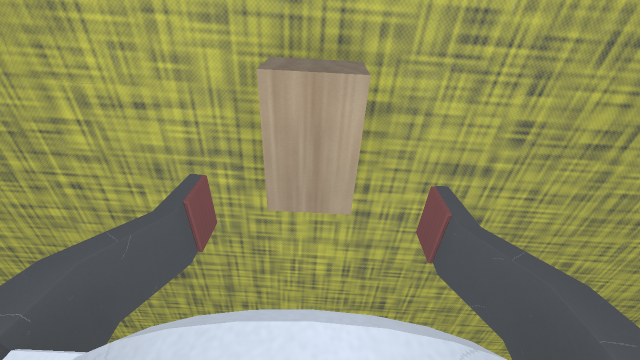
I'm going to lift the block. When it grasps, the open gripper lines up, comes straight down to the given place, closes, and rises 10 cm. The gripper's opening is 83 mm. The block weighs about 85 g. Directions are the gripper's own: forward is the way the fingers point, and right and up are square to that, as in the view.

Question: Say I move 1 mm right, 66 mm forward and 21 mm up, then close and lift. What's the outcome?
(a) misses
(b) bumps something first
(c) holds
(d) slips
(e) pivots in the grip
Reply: c

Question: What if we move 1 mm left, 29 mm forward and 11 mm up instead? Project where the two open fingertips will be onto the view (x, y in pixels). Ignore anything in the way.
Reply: (228, 143) and (407, 151)

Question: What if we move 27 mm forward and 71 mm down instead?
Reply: (248, 263) and (381, 270)

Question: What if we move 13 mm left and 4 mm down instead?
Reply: (181, 207) and (386, 217)

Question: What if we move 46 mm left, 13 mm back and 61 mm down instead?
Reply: (130, 312) and (303, 321)

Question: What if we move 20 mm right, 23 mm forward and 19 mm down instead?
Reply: (274, 203) and (438, 211)

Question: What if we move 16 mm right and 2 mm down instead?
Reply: (252, 206) and (460, 215)

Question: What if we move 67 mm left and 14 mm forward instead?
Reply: (71, 172) and (260, 181)

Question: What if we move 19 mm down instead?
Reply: (220, 234) and (411, 243)
